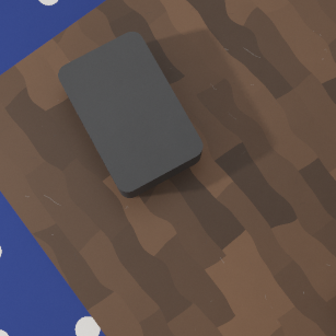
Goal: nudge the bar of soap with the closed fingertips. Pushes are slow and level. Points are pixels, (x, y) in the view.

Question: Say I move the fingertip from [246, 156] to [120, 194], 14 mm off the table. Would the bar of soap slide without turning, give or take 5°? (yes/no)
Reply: no

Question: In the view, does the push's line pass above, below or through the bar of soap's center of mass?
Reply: Below it

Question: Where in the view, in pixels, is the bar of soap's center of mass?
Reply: [131, 115]
